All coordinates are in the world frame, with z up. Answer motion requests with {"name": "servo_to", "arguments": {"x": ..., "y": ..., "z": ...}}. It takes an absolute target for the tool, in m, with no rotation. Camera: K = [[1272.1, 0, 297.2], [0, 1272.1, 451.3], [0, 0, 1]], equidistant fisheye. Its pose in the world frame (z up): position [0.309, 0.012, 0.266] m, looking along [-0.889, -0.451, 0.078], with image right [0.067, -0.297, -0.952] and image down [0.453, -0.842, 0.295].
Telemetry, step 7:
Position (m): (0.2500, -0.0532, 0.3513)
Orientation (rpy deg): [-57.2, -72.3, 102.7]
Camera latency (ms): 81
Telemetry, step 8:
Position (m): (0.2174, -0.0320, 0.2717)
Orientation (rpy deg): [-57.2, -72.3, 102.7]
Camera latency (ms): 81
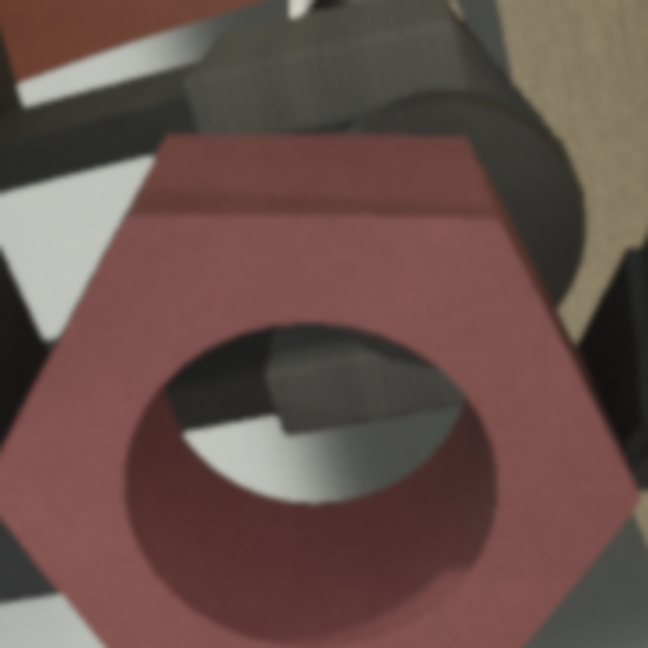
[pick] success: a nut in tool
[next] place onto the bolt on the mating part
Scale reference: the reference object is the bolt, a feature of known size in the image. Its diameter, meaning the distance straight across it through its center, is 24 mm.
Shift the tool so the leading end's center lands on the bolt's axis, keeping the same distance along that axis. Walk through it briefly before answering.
Now at (0.2174, -0.0320, 0.2717)
Move by (0.0009, 0.0070, -0.0127)
x: 0.2174 + 0.0009 = 0.2183
y: -0.0320 + 0.0070 = -0.0250
z: 0.2717 - 0.0127 = 0.2590
=> {"name": "servo_to", "arguments": {"x": 0.2183, "y": -0.0250, "z": 0.2590}}
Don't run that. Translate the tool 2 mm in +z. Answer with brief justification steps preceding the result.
Now at (0.2174, -0.0320, 0.2717)
Move by (0.0000, 0.0000, 0.0020)
x: 0.2174 + 0.0000 = 0.2174
y: -0.0320 + 0.0000 = -0.0320
z: 0.2717 + 0.0020 = 0.2737
=> {"name": "servo_to", "arguments": {"x": 0.2174, "y": -0.0320, "z": 0.2737}}
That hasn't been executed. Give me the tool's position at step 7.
(0.2500, -0.0532, 0.3513)
